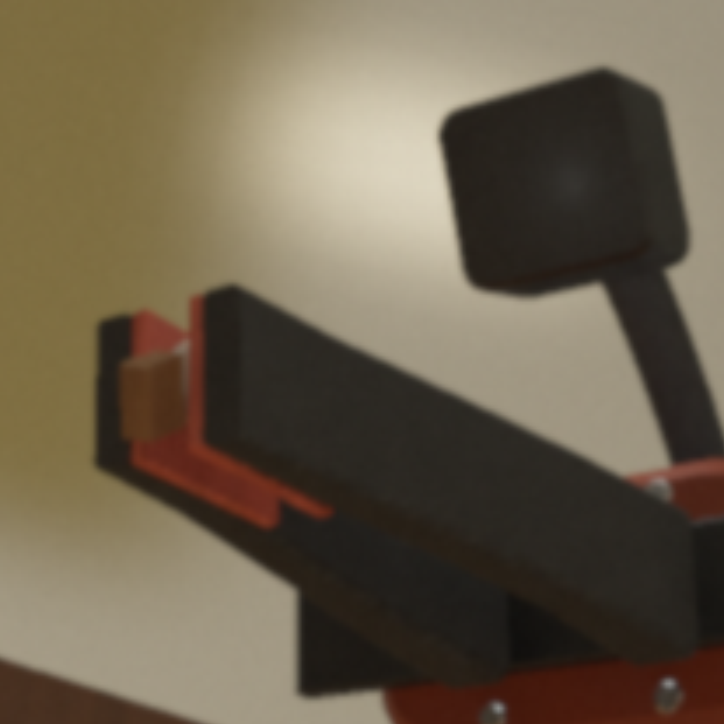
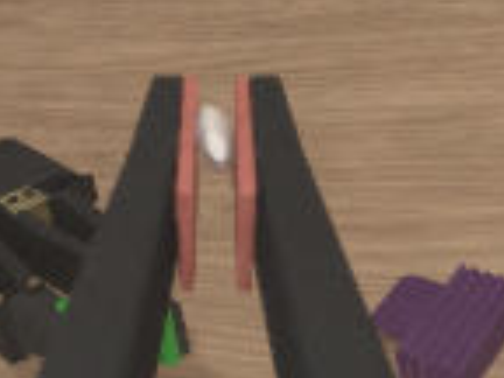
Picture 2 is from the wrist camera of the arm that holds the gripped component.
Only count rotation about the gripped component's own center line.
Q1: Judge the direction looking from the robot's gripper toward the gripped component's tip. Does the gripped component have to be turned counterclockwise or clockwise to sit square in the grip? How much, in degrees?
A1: 18° clockwise

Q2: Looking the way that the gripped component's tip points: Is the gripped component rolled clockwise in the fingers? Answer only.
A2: No

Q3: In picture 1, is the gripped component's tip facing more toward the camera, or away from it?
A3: Toward
